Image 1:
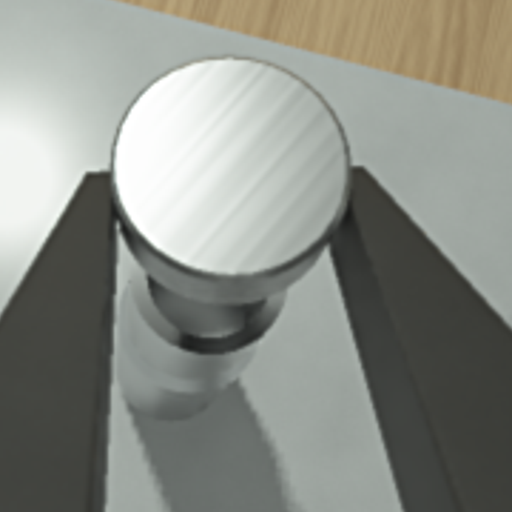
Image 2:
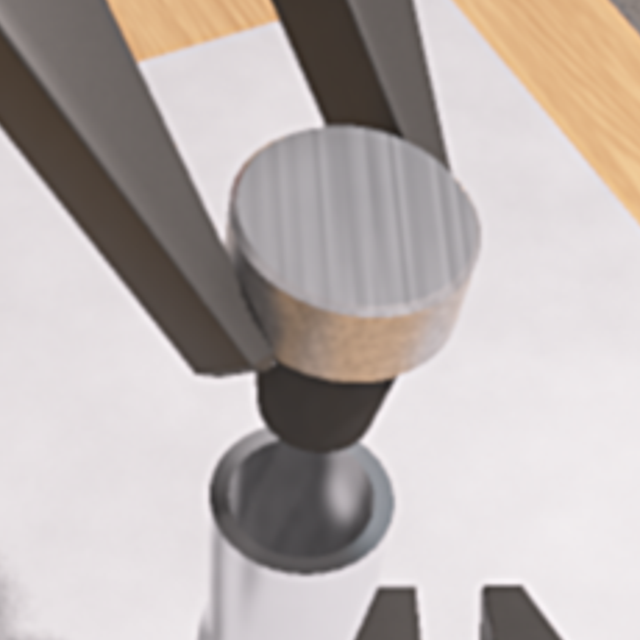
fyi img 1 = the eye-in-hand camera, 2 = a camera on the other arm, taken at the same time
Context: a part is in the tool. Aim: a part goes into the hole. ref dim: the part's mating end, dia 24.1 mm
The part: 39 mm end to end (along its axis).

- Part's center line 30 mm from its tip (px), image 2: (346, 262)
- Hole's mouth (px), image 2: (302, 496)
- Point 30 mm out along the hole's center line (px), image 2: (314, 378)
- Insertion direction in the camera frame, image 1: [-0.03, 0.23, 0.97]
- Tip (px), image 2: (315, 404)
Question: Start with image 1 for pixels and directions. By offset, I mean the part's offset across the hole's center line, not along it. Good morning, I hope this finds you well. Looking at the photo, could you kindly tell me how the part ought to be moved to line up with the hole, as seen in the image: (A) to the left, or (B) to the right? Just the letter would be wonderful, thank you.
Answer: B
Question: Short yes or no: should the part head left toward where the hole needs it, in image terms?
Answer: No
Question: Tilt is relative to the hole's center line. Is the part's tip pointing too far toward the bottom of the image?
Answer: Yes
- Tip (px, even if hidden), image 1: (216, 246)
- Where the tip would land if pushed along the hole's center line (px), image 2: (305, 493)
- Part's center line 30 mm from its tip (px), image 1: (227, 186)
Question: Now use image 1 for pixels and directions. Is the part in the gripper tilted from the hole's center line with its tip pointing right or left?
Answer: Right
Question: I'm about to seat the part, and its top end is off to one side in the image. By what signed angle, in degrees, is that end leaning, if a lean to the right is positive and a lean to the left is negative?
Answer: -3°
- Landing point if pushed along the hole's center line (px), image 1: (204, 275)
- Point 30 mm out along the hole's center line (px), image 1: (226, 235)
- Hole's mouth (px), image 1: (209, 275)
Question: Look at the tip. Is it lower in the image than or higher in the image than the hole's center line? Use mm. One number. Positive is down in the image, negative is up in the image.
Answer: 0
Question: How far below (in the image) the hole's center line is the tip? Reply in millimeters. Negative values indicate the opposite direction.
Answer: 0
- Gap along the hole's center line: 23 mm
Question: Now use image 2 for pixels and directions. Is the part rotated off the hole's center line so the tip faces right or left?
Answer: Left
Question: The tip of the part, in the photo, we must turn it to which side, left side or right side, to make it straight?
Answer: right
